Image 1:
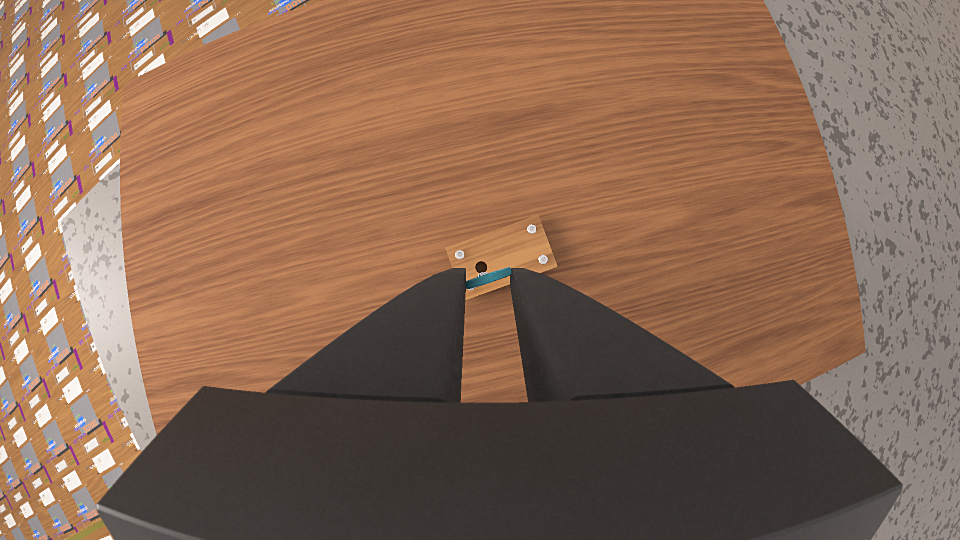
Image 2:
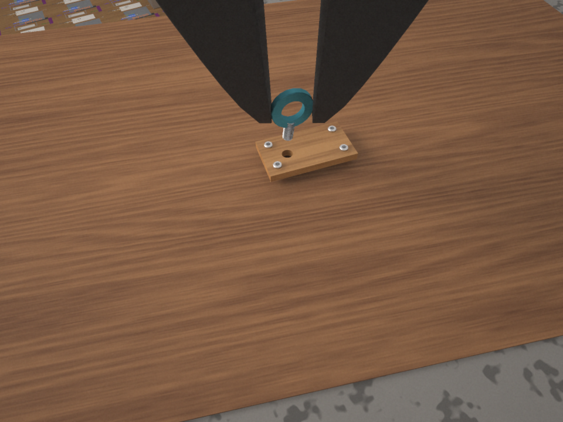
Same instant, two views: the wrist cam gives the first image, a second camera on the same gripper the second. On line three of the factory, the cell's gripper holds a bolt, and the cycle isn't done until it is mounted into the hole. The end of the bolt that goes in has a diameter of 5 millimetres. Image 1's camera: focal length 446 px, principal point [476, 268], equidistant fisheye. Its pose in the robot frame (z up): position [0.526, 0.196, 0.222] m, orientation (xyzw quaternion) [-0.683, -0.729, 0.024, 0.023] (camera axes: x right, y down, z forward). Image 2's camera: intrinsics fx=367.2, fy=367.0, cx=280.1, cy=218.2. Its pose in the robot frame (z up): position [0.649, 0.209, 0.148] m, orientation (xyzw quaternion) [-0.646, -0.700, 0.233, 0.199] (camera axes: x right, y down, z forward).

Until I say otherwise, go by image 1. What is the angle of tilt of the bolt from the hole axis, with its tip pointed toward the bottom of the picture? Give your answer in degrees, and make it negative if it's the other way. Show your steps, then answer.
Tip at [482, 278]
20 mm back along its center line: [489, 277]
If it were straight, that would be at [483, 275]
The difference has a component of 2.1 px toward the bottom of the picture
At about 2.58 px/mm, that's 2.1 / 2.58 = 0.8 mm
Its rear end leans asin(0.8 / 20) = 2° that way, so its tip points toward the top of the picture
Answer: -2
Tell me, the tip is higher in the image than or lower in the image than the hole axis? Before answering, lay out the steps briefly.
Tip at [482, 278], hole at [481, 267]
Gap along the axis ≈ 16.3 mm
Pushed straight in, it lands at [482, 279]
Its miss has a component of 12.5 px toward the bottom of the picture
Scale that way ≈ 2.13 px/mm
Offset = 12.5 / 2.13 = 5.9 mm
Answer: Lower
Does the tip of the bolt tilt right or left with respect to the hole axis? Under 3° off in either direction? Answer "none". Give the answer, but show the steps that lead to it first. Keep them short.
Tip at [482, 278]
20 mm back along its center line: [489, 277]
If it were straight, that would be at [483, 275]
The difference has a component of 6.3 px right
At about 2.59 px/mm, that's 6.3 / 2.59 = 2.4 mm
Its rear end leans asin(2.4 / 20) = 7° that way, so its tip points left
Answer: Left
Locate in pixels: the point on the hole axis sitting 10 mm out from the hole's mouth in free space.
[481, 265]
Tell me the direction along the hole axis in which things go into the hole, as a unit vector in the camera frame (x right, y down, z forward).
[0.00, 0.07, 1.00]
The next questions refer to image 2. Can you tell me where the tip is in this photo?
[287, 137]
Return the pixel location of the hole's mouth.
[287, 153]
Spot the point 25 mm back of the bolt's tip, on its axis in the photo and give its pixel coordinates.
[294, 93]
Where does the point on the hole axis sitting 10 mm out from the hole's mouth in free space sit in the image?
[287, 139]
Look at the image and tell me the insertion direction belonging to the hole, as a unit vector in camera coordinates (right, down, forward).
[0.02, 0.58, 0.81]
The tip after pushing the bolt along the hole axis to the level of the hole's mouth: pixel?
[287, 162]
